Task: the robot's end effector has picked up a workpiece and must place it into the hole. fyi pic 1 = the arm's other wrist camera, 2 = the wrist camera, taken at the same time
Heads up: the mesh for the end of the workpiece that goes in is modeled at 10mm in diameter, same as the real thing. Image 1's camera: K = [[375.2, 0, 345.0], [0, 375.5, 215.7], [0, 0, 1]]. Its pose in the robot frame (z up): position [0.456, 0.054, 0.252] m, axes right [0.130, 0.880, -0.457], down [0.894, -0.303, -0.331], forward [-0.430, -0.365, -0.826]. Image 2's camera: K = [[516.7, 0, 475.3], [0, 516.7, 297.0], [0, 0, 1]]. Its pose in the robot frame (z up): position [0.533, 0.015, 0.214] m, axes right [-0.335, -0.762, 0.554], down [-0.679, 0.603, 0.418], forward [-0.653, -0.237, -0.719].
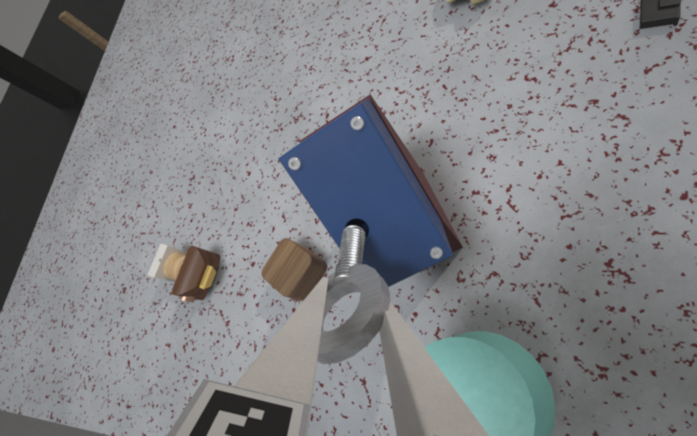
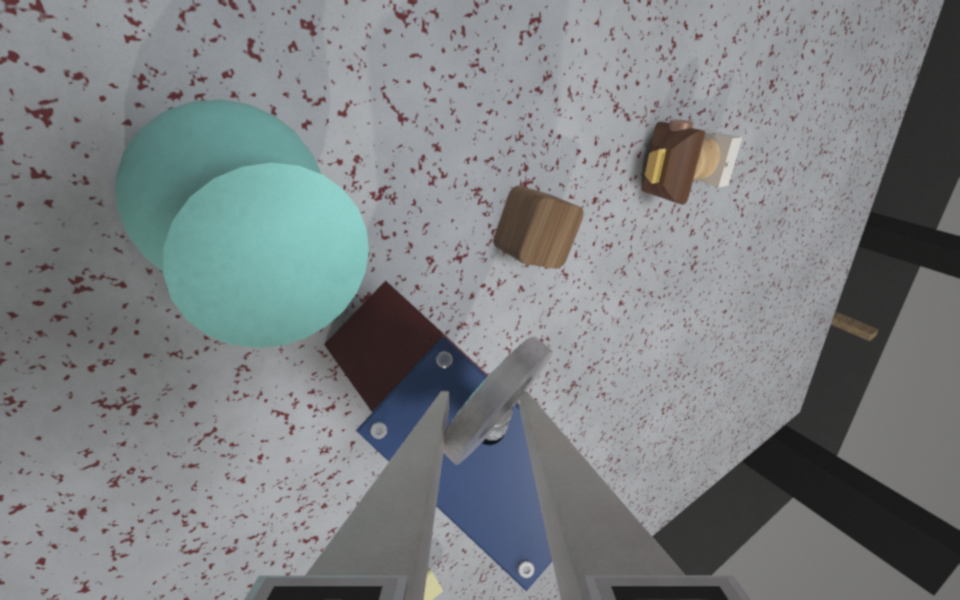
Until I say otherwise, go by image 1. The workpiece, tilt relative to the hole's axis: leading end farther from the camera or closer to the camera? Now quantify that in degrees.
17 deg closer

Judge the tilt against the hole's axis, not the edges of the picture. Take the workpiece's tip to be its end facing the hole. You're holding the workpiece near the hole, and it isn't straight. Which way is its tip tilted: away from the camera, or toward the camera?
toward

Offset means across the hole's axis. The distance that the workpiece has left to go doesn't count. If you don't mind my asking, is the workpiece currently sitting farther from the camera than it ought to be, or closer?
farther
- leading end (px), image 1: [354, 233]
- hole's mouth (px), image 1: [356, 229]
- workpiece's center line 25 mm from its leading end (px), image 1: [347, 275]
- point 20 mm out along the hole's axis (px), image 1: [352, 249]
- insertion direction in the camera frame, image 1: [0.11, -0.34, 0.93]
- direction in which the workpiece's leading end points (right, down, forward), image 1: [0.13, -0.61, 0.79]
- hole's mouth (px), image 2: [489, 428]
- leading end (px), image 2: [491, 424]
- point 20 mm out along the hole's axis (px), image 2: [495, 440]
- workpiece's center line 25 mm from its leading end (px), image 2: [494, 411]
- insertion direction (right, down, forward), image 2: [-0.05, 0.09, 0.99]
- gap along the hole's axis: 1.5 mm
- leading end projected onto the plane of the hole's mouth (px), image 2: [491, 424]
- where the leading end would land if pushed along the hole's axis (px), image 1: [354, 232]
